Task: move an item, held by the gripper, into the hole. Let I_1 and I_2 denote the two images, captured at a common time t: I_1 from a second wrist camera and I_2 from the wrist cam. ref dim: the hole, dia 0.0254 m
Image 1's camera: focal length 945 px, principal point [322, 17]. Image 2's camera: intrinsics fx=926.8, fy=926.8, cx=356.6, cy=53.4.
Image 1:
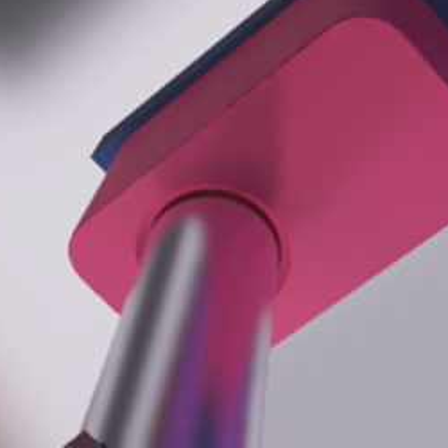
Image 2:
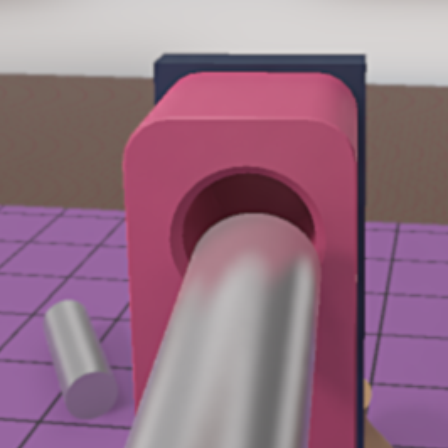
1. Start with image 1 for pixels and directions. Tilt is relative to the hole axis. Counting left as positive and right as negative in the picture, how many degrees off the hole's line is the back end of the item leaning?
-2°
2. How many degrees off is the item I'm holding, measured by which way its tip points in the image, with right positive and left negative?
-2°
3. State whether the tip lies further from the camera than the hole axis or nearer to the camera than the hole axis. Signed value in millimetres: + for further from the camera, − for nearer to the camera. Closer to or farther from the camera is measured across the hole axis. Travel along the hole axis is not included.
-4.0
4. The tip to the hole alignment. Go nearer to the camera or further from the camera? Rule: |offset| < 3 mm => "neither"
further
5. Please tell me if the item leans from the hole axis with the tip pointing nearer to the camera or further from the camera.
further
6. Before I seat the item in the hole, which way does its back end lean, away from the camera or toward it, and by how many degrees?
Toward the camera, by 4 degrees.
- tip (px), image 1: [211, 257]
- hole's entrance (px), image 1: [213, 254]
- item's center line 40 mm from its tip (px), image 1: [179, 407]
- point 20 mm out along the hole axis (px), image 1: [192, 321]
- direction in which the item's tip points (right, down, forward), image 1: [0.00, -0.27, 0.96]
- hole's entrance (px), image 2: [247, 240]
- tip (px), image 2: [255, 273]
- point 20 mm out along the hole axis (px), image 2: [233, 288]
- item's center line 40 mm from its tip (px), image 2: [225, 416]
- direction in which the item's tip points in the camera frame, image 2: [0.00, -0.27, 0.96]
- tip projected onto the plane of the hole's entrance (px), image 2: [259, 257]
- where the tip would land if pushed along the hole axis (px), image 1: [218, 236]
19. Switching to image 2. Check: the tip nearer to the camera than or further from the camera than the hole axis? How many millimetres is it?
further, 2.6 mm
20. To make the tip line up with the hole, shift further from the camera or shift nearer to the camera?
nearer
